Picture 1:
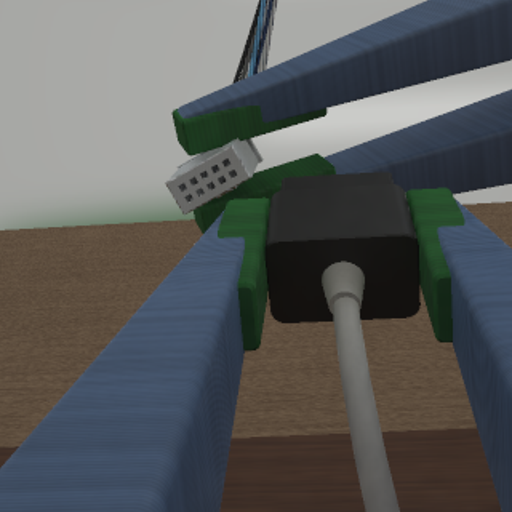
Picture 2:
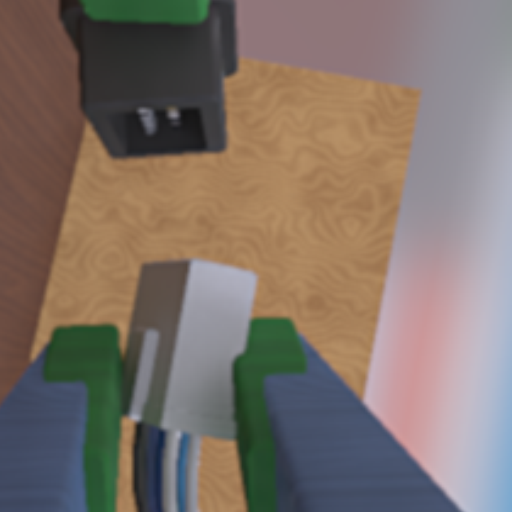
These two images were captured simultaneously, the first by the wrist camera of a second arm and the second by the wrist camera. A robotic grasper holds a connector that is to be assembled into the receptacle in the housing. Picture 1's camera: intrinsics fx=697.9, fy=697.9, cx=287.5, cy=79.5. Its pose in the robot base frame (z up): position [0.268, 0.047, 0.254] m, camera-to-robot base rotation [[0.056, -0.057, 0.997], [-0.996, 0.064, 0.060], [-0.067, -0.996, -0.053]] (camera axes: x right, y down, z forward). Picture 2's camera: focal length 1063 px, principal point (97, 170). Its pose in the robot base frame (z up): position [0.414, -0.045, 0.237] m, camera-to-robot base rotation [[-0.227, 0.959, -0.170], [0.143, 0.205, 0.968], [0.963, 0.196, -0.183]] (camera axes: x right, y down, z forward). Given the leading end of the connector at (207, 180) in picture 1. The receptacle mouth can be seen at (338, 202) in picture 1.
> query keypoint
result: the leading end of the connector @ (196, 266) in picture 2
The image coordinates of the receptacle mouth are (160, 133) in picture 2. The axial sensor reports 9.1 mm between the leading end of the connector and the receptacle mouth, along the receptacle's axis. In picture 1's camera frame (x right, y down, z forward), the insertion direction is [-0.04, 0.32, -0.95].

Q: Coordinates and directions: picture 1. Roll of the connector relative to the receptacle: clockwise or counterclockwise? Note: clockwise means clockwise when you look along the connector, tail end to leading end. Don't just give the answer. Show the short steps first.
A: Across its leading end, its midline runs from (198, 164) to (217, 197)
Matched to the receptacle, that would run from (206, 161) to (209, 199)
So it's rolled about 26° clockwise
So: clockwise

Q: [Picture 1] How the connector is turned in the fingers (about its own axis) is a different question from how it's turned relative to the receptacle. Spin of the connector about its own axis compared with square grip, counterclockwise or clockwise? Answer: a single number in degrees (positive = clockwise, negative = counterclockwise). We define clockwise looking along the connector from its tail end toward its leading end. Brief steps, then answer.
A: Across its leading end, its midline runs from (198, 164) to (217, 197)
Square in the fingers, that would run from (204, 161) to (210, 199)
So it's rolled about 22° clockwise
So: 22

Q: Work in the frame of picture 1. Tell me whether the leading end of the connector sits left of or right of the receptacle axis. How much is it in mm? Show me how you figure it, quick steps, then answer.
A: Leading end at (207, 180), receptacle at (338, 202)
Gap along the axis ≈ 9.1 mm
Pushed straight in, it lands at (200, 203)
Its miss has a component of 136.4 px left
Scale that way ≈ 5.47 px/mm
Offset = 136.4 / 5.47 = 24.9 mm
So: left, 24.9 mm

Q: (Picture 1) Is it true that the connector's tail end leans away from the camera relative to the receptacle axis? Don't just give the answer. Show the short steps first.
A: Leading end at (207, 180)
10 mm back along its center line: (215, 169)
If it were straight, that would be at (214, 159)
The difference has a component of 9.9 px away from the camera
At about 4.32 px/mm, that's 9.9 / 4.32 = 2.3 mm
Its tail end leans asin(2.3 / 10) = 13° that way, so its leading end points toward the camera
So: yes

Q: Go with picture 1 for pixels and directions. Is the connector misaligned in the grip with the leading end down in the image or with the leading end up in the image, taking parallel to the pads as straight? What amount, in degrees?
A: up, 14°

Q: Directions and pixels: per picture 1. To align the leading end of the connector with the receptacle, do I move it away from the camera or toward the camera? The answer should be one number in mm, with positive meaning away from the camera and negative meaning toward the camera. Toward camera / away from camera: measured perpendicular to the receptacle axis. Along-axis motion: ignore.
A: -3.7

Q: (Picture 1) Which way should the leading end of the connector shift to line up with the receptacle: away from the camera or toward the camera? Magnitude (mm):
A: toward, 3.7 mm
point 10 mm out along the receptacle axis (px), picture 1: (336, 178)
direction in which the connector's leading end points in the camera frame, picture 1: [-0.05, 0.09, -0.99]
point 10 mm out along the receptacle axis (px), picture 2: (165, 243)
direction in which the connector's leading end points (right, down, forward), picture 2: [0.20, -0.96, 0.17]
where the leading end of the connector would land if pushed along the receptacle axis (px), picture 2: (192, 186)

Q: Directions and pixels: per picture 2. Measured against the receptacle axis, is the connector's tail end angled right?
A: no
